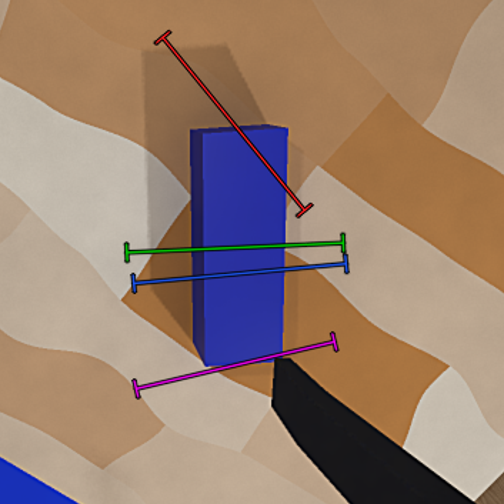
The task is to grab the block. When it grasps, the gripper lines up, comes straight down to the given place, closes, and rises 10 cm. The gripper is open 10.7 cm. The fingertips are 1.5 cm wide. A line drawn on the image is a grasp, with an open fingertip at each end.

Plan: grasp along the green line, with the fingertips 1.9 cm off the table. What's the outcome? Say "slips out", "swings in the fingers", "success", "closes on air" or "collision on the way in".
success
